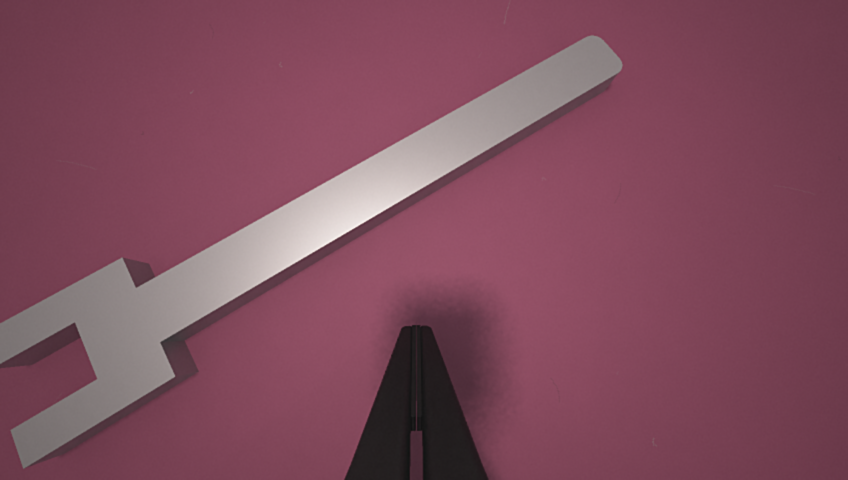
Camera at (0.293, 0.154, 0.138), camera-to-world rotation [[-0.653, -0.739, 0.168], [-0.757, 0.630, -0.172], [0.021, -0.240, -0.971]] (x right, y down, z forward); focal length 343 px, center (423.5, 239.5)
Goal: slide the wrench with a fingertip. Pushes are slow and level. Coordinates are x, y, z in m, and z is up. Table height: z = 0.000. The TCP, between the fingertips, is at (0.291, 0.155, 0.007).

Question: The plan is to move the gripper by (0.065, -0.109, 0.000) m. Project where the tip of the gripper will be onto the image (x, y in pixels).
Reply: (505, 57)

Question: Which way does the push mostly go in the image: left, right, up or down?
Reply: up

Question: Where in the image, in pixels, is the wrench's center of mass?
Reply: (326, 219)

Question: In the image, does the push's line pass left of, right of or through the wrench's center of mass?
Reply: Right of it

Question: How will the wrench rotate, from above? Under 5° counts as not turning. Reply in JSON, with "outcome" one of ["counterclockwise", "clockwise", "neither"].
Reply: {"outcome": "counterclockwise"}
